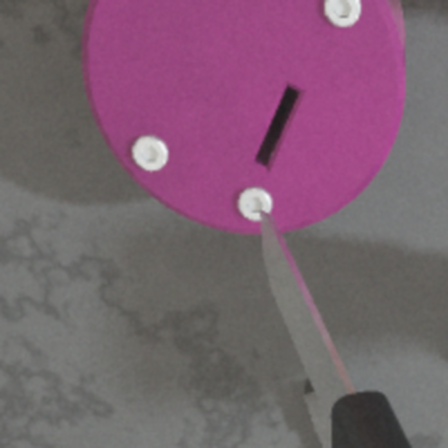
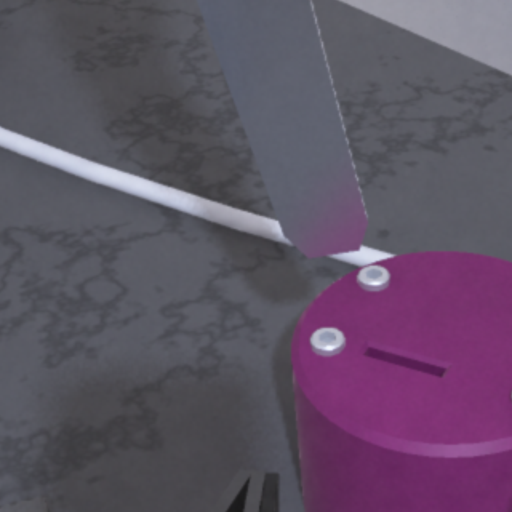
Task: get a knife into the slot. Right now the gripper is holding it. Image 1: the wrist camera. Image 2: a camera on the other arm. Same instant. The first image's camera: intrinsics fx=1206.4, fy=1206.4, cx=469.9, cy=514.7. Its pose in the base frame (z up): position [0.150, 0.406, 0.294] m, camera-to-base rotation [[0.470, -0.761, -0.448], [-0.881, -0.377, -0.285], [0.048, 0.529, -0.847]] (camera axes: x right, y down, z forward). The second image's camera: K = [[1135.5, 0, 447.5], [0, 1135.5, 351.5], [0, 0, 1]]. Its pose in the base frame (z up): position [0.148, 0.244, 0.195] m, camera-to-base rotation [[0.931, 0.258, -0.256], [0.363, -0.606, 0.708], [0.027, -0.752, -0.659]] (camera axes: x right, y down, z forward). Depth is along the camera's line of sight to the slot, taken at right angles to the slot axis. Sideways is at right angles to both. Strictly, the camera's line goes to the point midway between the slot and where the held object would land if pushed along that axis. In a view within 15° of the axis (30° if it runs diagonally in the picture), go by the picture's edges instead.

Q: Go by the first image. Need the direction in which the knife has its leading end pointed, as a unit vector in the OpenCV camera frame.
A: [-0.33, -0.63, 0.71]
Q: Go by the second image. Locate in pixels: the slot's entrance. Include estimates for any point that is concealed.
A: (404, 358)
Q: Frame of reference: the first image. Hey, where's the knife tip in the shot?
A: (263, 233)
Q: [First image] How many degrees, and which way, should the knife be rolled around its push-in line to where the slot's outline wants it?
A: 27° clockwise.
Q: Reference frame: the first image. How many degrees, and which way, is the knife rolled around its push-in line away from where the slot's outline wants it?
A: 27° counterclockwise.
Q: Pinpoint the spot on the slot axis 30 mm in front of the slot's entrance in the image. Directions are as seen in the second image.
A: (405, 235)
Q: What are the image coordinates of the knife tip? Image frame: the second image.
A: (333, 253)
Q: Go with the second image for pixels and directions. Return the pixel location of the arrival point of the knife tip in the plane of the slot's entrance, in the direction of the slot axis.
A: (338, 358)
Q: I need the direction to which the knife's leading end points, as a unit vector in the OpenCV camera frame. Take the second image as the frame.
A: [0.10, 0.52, 0.85]
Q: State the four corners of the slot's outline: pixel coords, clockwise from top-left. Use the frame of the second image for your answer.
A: (368, 343), (446, 365), (441, 374), (362, 351)
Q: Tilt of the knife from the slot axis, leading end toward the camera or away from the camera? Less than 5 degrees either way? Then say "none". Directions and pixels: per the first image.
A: none
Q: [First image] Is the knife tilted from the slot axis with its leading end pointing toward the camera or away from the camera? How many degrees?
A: toward, 3 degrees
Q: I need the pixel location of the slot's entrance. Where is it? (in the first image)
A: (276, 128)
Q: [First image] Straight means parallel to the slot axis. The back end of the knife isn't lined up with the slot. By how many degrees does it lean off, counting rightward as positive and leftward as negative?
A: +19°
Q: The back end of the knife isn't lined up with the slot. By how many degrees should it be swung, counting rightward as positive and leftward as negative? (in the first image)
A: -19°
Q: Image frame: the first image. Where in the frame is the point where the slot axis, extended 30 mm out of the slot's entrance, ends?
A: (261, 171)
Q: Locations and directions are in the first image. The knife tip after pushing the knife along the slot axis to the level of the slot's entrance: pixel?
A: (275, 192)
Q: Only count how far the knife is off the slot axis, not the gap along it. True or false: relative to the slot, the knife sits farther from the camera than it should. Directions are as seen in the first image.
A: True
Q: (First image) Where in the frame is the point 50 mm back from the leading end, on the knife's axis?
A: (328, 378)
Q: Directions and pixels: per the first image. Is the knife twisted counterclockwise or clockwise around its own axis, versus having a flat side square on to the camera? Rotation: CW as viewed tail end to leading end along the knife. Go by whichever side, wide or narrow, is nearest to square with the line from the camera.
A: clockwise
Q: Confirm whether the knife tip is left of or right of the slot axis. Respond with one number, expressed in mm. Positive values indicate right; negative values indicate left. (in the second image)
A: -13
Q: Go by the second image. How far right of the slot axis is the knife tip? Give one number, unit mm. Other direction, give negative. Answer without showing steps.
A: -13
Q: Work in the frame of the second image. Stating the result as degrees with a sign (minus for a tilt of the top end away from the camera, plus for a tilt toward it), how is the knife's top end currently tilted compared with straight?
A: +17°
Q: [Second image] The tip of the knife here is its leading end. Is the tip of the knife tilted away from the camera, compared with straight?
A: Yes
